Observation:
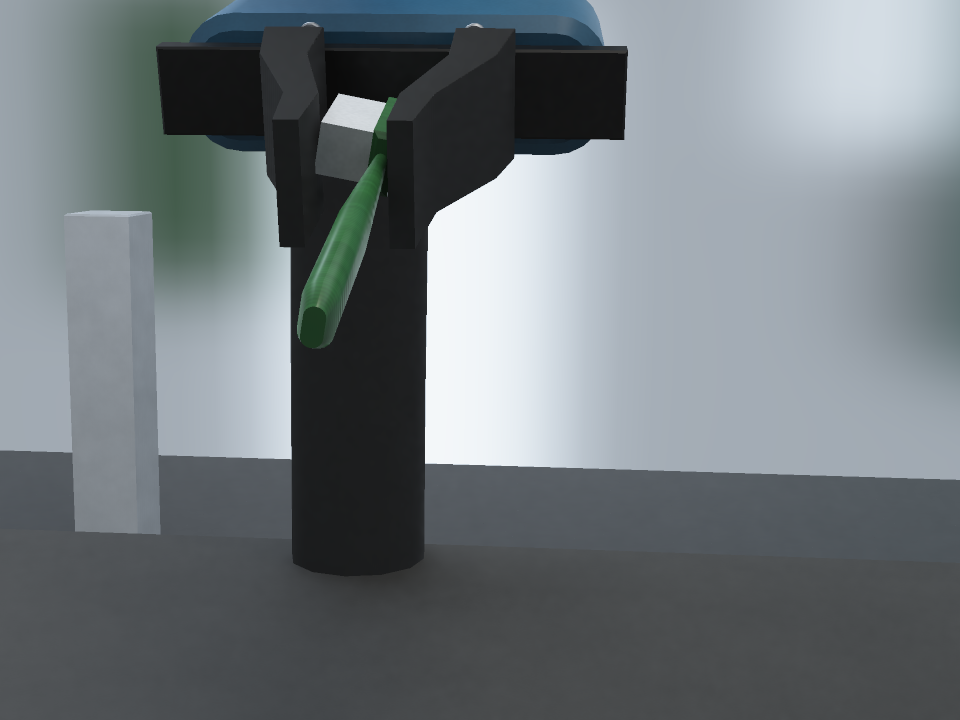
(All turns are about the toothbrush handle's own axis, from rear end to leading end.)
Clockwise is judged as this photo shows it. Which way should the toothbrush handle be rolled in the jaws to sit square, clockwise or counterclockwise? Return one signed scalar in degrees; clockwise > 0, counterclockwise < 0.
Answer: -11
